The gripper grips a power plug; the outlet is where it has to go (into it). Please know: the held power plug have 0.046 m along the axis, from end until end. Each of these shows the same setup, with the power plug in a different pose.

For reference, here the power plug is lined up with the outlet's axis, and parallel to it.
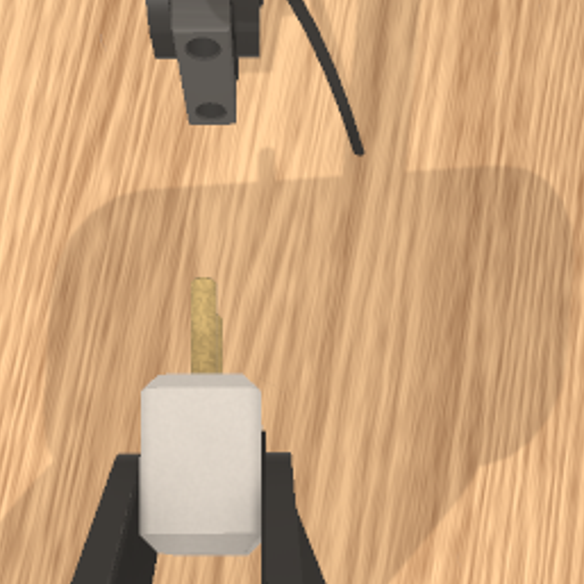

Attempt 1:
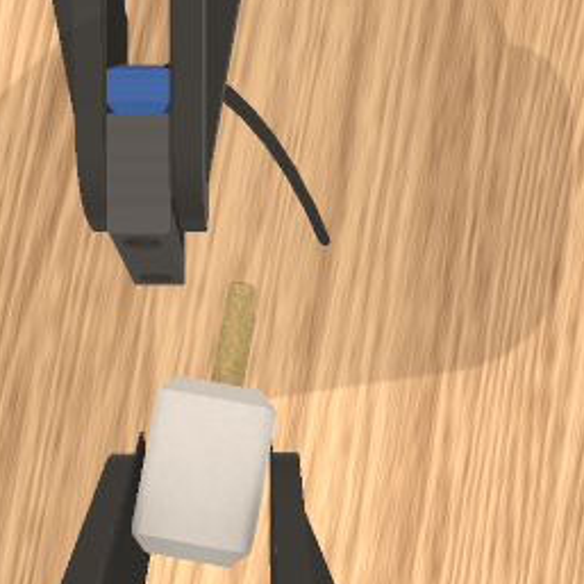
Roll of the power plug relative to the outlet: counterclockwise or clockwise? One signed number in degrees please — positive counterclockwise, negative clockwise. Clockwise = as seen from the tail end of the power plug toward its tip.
1
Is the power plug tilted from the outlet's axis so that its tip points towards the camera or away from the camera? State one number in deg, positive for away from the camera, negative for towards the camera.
-1
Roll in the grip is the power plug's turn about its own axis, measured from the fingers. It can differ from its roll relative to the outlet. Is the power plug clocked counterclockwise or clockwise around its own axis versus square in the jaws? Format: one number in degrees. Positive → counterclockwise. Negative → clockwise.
0
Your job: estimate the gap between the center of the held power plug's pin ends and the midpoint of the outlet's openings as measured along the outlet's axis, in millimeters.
5.6 mm

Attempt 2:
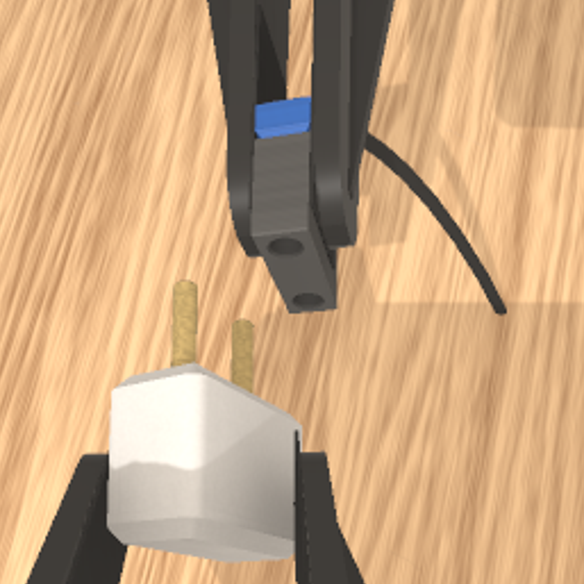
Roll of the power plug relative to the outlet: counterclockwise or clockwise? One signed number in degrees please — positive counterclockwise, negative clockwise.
15
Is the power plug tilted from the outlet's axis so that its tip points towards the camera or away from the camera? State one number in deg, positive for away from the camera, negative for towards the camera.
-3
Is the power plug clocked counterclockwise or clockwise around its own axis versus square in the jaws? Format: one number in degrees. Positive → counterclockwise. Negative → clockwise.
30
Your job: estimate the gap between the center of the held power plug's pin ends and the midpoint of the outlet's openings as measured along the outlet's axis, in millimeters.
4.2 mm
